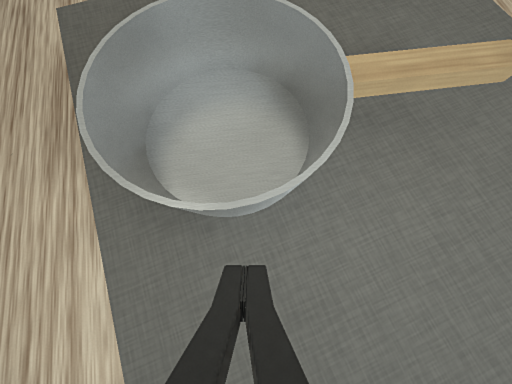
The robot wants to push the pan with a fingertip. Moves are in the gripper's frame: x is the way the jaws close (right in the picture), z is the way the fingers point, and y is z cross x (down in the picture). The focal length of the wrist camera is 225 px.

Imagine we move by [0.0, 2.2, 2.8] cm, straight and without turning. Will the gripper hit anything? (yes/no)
no

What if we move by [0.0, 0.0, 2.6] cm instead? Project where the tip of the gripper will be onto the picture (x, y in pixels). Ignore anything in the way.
[247, 245]

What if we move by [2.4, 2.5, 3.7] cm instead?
[283, 267]

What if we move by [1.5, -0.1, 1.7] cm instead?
[272, 252]
